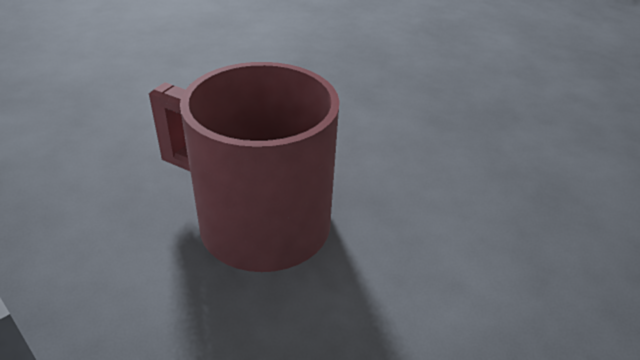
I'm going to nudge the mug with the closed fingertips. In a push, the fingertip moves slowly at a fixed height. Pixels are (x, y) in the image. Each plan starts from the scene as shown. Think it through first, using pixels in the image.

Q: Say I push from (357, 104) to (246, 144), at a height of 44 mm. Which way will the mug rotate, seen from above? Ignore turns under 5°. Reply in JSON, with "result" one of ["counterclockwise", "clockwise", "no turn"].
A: Center of mass: (253, 170)
Looking along the push, its line passes 6 mm right of the center of mass.
Pushing on the right turns it counterclockwise.
Answer: {"result": "counterclockwise"}

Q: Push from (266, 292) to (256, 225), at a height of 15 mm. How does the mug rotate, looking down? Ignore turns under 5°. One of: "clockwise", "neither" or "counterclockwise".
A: Center of mass: (253, 170)
Looking along the push, its line passes 1 mm left of the center of mass.
That leaves almost no lever to turn it.
Answer: neither

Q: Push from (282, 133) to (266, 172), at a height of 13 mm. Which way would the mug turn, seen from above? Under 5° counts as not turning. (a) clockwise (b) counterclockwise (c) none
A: Center of mass: (253, 170)
The line of the push goes through the center of mass.
That leaves almost no lever to turn it.
Answer: c
